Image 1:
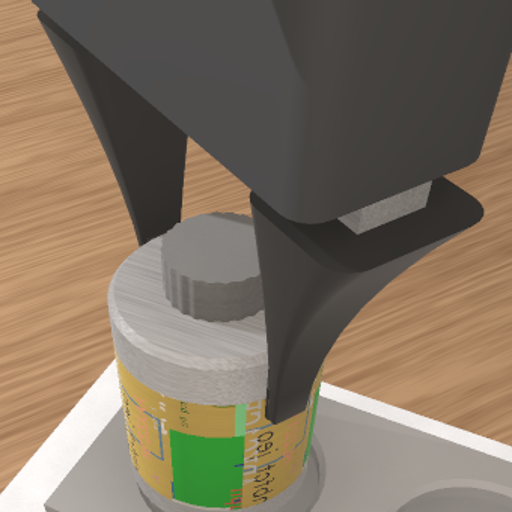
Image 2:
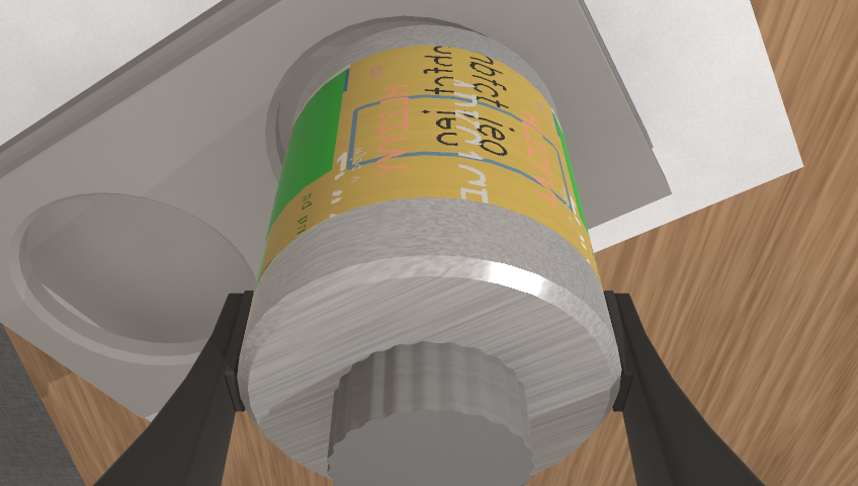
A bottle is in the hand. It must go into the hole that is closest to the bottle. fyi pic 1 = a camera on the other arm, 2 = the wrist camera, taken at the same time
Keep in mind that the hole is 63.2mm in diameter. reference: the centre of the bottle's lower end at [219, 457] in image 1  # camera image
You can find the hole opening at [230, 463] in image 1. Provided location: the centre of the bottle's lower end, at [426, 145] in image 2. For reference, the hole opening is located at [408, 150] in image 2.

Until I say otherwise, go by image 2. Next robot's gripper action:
Move the bottle 4.1 mm left and 2.0 mm to the far side. Then push it straight in.
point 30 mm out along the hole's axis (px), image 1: [231, 404]
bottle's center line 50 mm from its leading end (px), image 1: [219, 349]
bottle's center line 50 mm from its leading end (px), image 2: [428, 300]
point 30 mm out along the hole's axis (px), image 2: [406, 234]
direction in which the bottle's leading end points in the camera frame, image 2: [-0.01, -0.67, 0.74]
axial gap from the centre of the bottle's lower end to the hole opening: 0.4 mm
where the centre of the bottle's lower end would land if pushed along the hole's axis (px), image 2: [426, 144]
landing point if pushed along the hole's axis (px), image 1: [219, 458]
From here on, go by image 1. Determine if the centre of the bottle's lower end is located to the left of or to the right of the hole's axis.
left
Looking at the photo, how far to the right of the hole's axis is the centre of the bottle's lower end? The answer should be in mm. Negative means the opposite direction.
-3.8
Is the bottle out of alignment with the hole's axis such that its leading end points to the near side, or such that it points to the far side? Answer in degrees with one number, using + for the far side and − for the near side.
0
